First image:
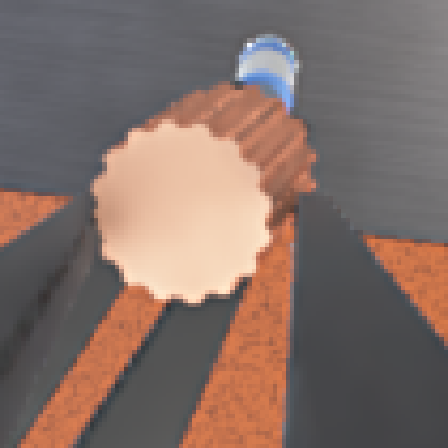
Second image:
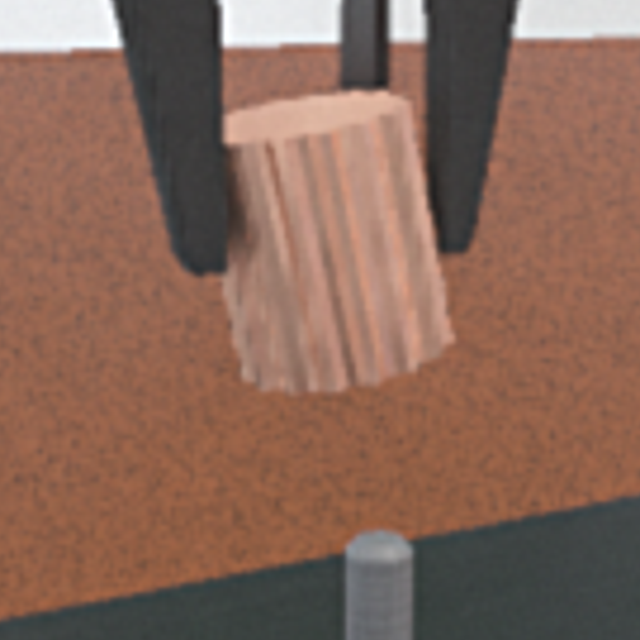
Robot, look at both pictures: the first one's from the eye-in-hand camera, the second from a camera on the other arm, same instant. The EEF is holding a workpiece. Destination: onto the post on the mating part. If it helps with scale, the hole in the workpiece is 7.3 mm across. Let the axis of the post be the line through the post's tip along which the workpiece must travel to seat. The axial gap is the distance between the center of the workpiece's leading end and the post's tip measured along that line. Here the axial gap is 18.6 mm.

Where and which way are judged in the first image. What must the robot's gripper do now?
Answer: Swing the workpiece's tail end 12 deg to the right, pivoting on its leading end. Shift the workpiece 1.0 mm to the right and 4.3 mm toward the bottom of the picture. Then slide it straight on.
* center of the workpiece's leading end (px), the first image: (235, 162)
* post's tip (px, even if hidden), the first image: (250, 159)
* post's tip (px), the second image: (379, 538)
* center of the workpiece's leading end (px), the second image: (348, 353)
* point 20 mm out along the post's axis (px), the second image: (378, 348)
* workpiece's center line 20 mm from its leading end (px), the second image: (307, 157)
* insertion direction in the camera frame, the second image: [-0.04, 0.95, 0.30]
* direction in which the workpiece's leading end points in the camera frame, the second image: [0.12, 0.91, 0.40]
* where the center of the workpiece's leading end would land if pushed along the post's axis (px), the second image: (350, 528)
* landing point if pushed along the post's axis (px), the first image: (243, 129)

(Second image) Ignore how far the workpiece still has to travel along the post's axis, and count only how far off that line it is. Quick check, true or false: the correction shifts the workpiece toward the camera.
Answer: True
